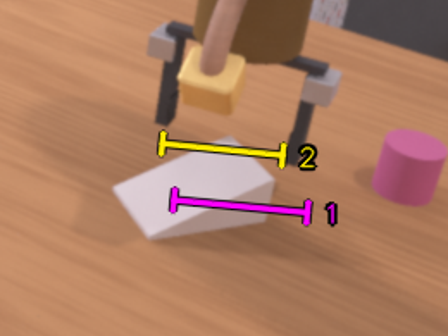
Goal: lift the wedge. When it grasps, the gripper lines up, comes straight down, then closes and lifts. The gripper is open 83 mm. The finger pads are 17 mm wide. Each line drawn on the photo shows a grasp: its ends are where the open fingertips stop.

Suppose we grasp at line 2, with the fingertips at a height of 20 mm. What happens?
It slips out as the fingers close.
